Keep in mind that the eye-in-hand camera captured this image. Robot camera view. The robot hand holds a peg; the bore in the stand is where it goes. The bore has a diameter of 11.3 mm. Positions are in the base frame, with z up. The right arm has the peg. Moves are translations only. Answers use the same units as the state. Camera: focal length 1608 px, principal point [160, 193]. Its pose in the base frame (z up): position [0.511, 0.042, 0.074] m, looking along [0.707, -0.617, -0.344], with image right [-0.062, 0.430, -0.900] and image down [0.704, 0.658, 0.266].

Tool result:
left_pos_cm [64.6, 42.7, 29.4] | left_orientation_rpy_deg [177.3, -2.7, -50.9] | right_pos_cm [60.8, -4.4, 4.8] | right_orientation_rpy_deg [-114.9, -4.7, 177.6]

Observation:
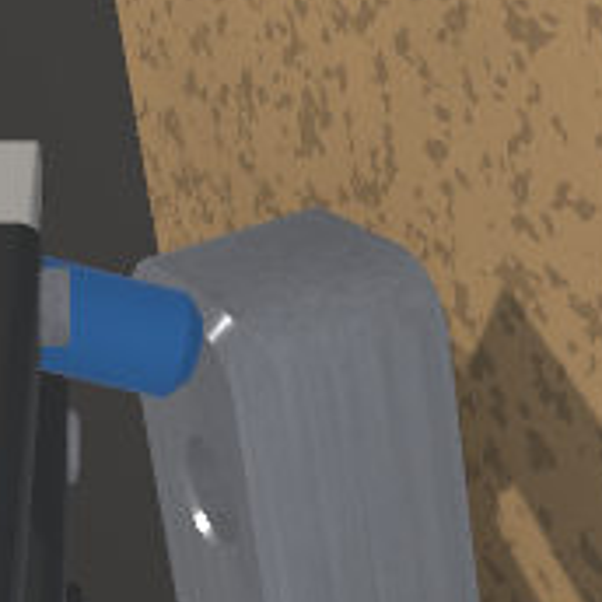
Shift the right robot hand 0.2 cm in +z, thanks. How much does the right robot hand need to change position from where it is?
[0.0, 0.0, 0.2]
